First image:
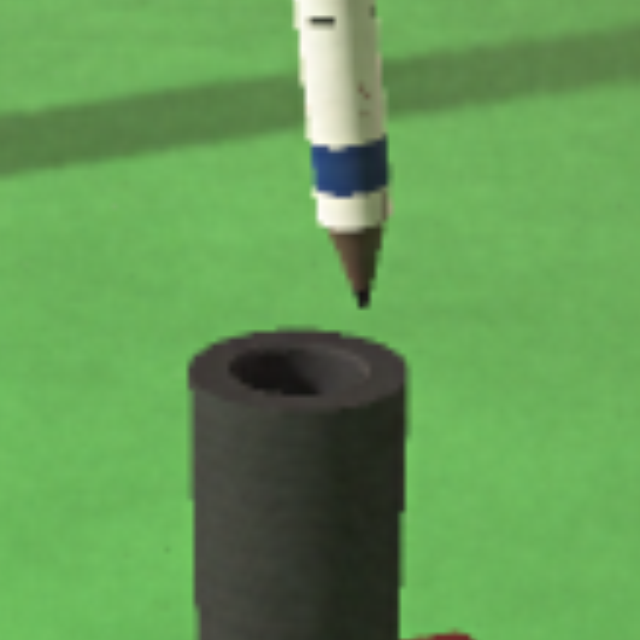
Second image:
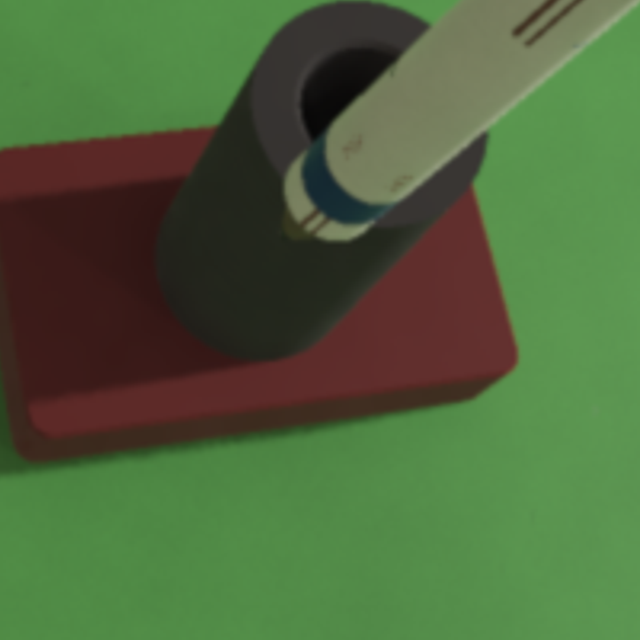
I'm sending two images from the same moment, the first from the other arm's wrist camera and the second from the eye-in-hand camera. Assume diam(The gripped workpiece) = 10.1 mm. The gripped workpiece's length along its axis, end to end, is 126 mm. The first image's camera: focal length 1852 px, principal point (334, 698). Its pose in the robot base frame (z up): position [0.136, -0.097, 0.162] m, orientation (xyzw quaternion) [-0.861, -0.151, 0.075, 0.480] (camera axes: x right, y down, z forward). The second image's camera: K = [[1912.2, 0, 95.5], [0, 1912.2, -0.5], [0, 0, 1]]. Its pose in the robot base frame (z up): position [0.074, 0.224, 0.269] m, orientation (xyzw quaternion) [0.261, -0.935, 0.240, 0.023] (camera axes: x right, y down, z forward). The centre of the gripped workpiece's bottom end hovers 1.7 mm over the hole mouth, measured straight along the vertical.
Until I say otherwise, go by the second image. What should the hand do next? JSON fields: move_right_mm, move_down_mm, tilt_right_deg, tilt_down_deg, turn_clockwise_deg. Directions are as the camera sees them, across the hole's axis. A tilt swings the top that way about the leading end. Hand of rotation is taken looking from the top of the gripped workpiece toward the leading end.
{"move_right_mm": 11.6, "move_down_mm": -16.7, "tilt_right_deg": -7, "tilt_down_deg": 1, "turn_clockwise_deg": 0}
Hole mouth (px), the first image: (299, 368)
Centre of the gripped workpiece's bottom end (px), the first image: (363, 308)
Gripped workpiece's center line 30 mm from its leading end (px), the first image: (343, 89)
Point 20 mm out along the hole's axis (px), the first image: (300, 217)
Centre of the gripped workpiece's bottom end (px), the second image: (284, 236)
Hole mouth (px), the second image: (371, 109)
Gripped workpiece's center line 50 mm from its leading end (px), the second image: (491, 49)
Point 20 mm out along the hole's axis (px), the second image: (426, 37)
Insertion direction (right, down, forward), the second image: [-0.17, 0.44, 0.88]
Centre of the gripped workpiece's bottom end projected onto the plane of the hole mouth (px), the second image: (280, 241)
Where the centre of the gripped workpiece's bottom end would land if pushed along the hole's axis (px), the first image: (363, 319)

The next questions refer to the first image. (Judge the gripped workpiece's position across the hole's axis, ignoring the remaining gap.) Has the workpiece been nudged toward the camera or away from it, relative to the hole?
Away from it

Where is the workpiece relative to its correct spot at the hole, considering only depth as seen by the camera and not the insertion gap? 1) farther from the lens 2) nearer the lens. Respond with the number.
1
